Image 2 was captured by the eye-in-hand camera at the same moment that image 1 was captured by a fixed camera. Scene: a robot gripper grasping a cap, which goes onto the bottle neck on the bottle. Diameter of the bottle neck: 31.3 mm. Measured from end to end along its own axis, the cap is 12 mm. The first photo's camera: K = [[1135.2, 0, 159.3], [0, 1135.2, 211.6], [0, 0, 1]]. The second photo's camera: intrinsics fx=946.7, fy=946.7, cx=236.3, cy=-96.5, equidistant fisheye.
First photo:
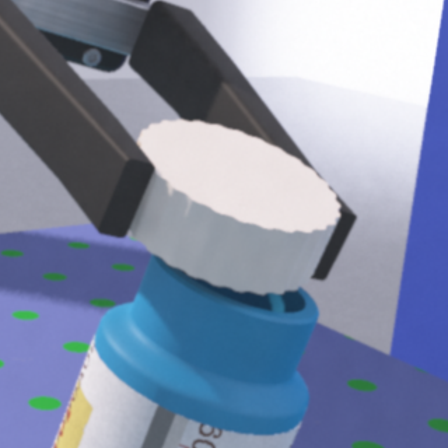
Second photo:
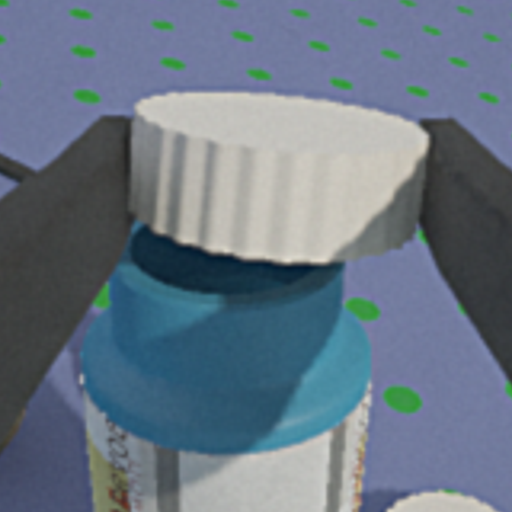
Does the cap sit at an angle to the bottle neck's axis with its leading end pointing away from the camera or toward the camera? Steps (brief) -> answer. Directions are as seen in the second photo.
Leading end at [272, 213]
10 mm back along its center line: [280, 137]
If it were straight, that would be at [273, 140]
The difference has a component of 4.9 px away from the camera
At about 2.98 px/mm, that's 4.9 / 2.98 = 1.6 mm
Its tail end leans asin(1.6 / 10) = 9° that way, so its leading end points toward the camera
Answer: toward
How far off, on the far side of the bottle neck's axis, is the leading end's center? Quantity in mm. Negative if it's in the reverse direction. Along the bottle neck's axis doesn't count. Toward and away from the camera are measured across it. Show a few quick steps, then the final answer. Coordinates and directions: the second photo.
The second photo: leading end at [272, 213], bottle neck at [226, 245]
The first photo: leading end at [215, 232], bottle neck at [237, 277]
Let g be the gap along the axis, d the offset away from the second photo's camera, and s the offset to the right in the second photo
s ≈ 5.8 mm
In the second photo it looks 4.1 mm out along the axis: 0.88 g + 0.47 d - 0.01 s = 4.1
In the first photo it looks 5.9 mm out along the axis: 0.96 g - 0.24 d - 0.17 s = 5.9
Solving: g = 6.4 mm, d = -3.1 mm
Answer: -3.1
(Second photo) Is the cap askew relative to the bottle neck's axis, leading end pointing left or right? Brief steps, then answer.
Leading end at [272, 213]
10 mm back along its center line: [280, 137]
If it were straight, that would be at [273, 140]
The difference has a component of 7.4 px right
At about 8.12 px/mm, that's 7.4 / 8.12 = 0.9 mm
Its tail end leans asin(0.9 / 10) = 5° that way, so its leading end points left
Answer: left
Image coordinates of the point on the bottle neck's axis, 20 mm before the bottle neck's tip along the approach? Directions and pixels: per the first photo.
[279, 174]
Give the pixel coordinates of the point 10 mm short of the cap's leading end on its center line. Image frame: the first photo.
[235, 183]
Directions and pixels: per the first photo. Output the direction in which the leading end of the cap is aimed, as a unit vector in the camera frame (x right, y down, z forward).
[-0.32, 0.84, 0.44]
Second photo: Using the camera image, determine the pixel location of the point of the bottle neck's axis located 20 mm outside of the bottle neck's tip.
[226, 104]
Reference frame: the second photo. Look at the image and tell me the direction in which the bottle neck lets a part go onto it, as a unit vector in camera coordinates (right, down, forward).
[0.00, 0.99, 0.13]
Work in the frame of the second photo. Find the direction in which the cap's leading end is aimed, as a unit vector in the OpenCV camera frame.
[-0.10, 0.99, -0.04]
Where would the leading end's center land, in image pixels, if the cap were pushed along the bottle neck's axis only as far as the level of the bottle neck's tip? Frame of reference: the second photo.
[271, 257]
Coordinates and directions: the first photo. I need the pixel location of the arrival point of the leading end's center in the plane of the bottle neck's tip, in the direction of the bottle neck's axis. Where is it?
[202, 265]
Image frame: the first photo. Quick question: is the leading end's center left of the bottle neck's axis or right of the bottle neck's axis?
left
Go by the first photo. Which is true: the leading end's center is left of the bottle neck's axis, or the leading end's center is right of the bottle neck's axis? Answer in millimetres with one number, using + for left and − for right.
+6.6
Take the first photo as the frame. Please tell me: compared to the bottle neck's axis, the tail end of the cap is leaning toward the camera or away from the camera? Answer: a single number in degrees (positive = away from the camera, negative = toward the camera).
-11
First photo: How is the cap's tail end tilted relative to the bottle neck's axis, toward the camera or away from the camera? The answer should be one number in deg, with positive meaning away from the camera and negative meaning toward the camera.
-11
